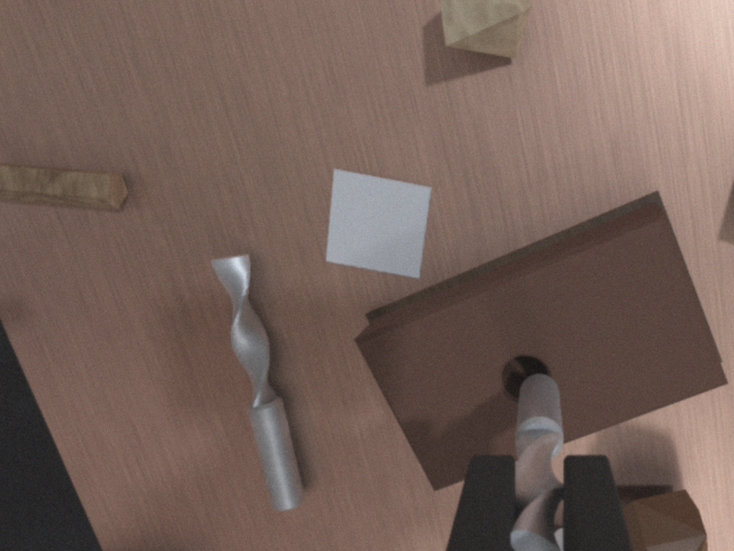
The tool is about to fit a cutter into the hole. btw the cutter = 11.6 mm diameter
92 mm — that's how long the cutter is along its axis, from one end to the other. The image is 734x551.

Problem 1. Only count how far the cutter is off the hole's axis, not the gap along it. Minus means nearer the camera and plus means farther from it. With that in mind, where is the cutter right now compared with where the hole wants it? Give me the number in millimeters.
+1.8 mm
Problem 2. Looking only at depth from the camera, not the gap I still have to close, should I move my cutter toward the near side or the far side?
Toward the near side.
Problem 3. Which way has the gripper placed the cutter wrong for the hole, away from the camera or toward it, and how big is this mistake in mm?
Away from the camera, 1.8 mm.
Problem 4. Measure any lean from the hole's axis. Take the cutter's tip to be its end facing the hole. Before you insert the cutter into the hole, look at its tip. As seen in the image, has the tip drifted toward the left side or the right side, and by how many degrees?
The left side, 2 degrees
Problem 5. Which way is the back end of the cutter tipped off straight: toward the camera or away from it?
The back end is tipped toward the camera.
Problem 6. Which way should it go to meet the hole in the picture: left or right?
Left
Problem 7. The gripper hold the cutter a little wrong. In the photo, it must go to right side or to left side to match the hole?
Left side
